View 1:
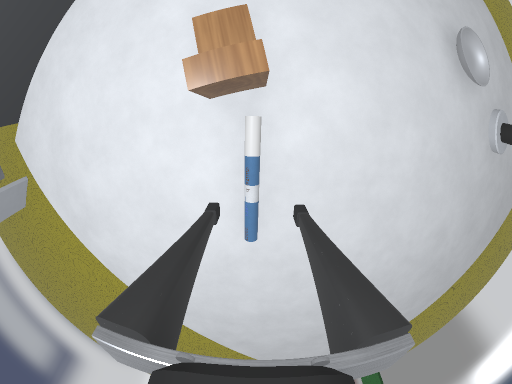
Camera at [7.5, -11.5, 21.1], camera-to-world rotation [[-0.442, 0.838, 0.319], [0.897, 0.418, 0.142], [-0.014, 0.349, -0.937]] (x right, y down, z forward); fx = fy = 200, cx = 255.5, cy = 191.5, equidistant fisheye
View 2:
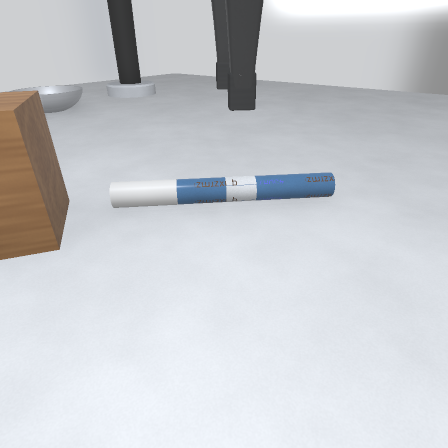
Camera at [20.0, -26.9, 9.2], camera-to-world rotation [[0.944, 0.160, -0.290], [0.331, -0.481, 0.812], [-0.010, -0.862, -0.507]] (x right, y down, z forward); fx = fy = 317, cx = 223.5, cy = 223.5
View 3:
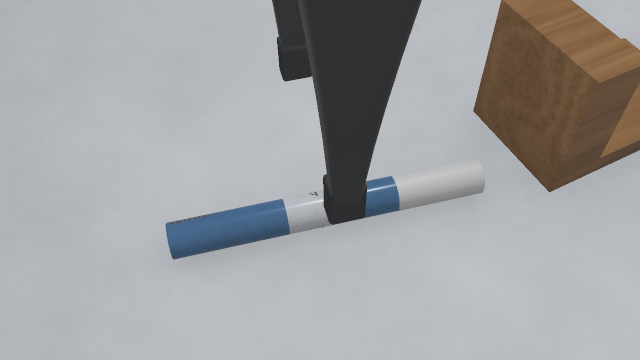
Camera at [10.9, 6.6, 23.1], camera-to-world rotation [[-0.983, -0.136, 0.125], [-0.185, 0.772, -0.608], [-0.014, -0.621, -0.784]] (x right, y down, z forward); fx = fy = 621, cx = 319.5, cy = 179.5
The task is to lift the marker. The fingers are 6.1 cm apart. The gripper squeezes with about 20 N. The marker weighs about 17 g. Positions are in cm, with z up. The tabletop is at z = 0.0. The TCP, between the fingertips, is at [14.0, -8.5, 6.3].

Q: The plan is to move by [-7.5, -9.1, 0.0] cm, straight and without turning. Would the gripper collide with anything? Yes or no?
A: Yes

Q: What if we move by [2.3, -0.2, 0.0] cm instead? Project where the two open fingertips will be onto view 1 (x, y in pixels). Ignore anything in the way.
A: [208, 228] and [278, 231]

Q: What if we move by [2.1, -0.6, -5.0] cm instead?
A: [215, 202] and [271, 203]

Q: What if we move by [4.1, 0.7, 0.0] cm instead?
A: [210, 247] and [276, 249]

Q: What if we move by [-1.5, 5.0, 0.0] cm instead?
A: [281, 218] and [347, 218]
